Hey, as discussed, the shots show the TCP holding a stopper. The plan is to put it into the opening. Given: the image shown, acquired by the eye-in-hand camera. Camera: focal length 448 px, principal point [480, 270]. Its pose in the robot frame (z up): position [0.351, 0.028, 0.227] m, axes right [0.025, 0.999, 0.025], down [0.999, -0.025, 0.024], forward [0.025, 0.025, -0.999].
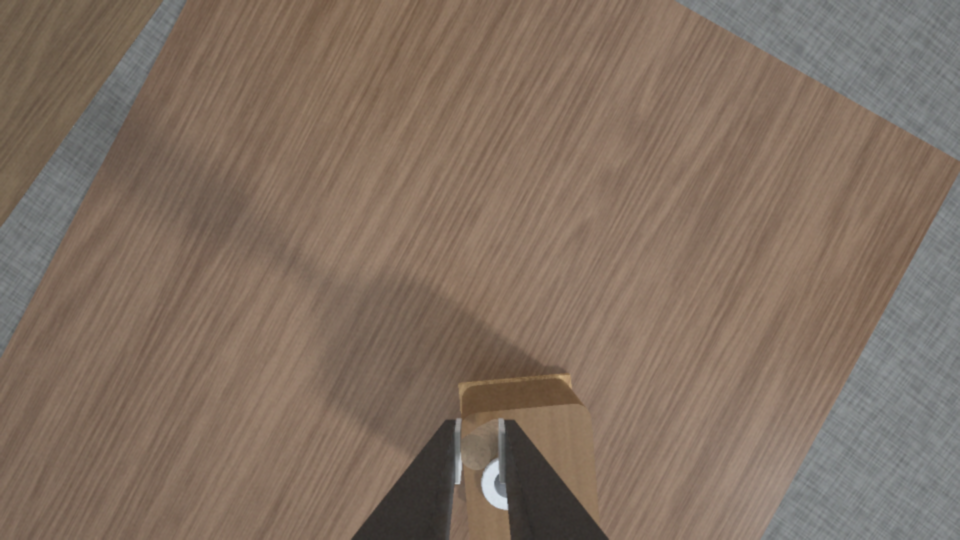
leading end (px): [496, 430]
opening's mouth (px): [508, 483]
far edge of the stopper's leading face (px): [498, 442]
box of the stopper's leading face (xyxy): [486, 419, 507, 442]
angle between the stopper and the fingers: 21 deg
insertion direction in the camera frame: [-0.03, -0.02, 1.00]
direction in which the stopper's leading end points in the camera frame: [0.35, 0.03, 0.94]
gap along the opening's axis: 2.8 mm
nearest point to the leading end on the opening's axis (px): [508, 487]
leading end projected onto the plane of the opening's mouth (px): [496, 428]
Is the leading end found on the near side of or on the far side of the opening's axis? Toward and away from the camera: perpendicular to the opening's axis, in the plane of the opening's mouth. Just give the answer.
near side
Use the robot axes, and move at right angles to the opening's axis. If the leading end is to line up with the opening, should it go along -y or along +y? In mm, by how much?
4.3 mm +y
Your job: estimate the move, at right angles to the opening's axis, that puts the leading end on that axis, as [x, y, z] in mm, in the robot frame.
[23.4, 4.3, 0.0]
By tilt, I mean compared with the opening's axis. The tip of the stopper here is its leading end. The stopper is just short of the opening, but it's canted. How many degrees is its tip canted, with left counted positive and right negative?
-21°
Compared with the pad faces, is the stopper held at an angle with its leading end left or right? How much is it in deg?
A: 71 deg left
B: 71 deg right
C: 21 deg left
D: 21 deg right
D
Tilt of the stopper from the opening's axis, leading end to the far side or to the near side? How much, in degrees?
7 deg to the far side
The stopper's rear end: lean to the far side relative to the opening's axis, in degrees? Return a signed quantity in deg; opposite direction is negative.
-7
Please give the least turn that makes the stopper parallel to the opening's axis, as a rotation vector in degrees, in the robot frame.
[-22, 4, 0]
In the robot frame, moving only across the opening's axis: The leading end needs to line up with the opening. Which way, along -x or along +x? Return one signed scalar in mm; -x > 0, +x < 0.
-23.4
